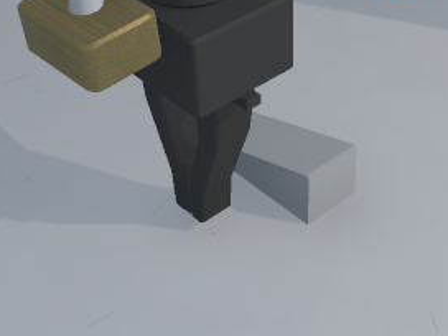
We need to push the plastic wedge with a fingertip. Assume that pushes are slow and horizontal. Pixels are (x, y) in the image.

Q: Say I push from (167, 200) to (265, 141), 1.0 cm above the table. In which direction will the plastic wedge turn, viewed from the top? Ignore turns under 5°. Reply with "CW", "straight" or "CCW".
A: CW
